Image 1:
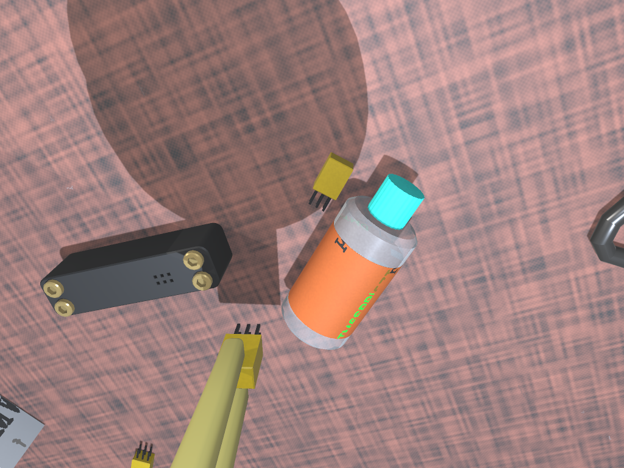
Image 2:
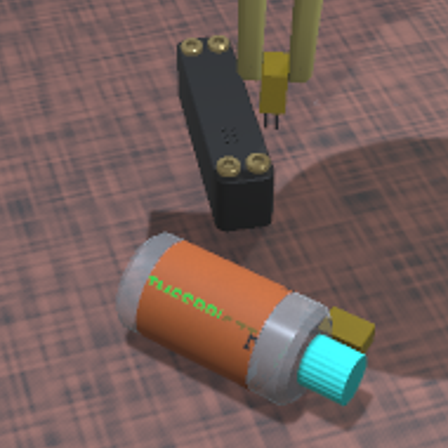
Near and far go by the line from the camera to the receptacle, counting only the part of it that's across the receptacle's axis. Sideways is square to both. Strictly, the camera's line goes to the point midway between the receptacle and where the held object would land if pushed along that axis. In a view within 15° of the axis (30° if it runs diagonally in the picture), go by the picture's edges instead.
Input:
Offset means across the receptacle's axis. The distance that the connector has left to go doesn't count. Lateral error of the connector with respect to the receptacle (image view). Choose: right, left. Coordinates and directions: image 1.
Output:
Right
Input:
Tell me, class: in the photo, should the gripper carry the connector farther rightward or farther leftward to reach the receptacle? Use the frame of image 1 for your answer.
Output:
It should carry it farther leftward.
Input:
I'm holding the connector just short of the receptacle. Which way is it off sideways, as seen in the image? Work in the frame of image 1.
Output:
Right.
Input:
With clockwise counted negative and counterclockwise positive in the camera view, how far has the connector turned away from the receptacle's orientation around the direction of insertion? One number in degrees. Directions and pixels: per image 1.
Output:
-14.0°
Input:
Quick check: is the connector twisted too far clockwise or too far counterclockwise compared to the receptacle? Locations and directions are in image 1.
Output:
clockwise
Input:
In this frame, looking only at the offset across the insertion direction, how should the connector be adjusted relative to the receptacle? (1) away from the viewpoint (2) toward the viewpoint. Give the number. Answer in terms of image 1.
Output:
1
